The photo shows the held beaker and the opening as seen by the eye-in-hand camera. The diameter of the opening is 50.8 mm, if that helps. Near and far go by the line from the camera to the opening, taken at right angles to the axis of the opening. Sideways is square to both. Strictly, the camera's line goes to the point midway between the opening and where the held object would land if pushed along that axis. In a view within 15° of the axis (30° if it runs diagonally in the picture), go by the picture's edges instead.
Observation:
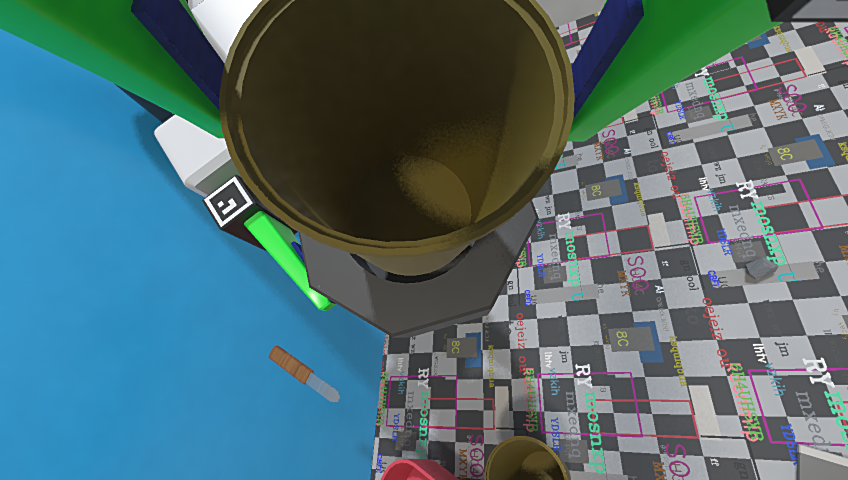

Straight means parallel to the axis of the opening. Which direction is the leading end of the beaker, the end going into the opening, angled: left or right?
left
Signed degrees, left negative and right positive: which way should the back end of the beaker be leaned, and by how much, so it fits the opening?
-6.4°
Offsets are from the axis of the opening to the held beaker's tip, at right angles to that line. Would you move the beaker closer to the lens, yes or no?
No
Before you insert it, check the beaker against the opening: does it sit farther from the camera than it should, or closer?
Closer
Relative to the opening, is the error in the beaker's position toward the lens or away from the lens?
Toward the lens
